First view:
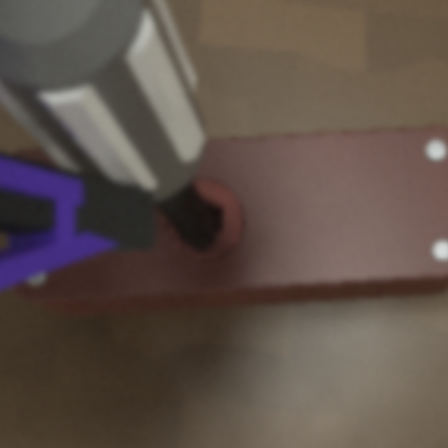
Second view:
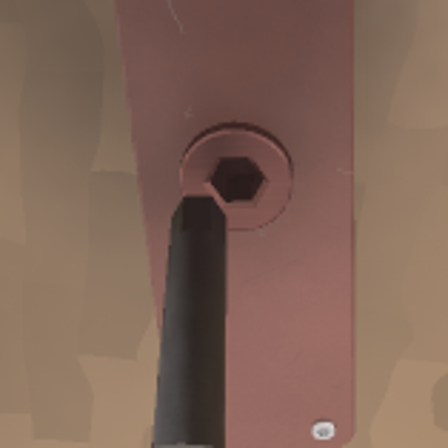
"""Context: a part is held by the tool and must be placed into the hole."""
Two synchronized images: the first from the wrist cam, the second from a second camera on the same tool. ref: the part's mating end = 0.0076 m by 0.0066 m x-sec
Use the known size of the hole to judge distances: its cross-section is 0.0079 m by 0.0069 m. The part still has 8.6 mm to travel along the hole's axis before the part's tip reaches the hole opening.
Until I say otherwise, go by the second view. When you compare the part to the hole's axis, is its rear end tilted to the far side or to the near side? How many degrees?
1° to the near side

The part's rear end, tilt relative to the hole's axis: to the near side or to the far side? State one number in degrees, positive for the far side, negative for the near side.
-1

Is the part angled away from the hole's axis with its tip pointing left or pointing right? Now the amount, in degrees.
3° left

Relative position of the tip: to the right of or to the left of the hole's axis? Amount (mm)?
4.6 mm left

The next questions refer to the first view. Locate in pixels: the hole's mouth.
[203, 218]

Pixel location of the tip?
[200, 233]

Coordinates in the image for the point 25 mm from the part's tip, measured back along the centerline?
[178, 199]

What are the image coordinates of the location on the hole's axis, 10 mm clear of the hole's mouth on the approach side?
[196, 208]

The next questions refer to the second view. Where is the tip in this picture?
[199, 215]

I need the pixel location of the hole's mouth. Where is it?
[236, 183]

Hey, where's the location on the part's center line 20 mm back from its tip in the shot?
[195, 296]

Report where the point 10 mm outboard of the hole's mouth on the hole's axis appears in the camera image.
[232, 218]

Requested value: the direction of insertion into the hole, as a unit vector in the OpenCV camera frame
[-0.01, -0.61, 0.79]

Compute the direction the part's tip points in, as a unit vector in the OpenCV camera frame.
[-0.06, -0.61, 0.79]

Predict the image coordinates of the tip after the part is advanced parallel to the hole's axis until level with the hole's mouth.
[203, 185]

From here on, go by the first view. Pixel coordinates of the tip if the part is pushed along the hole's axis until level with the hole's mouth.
[206, 240]
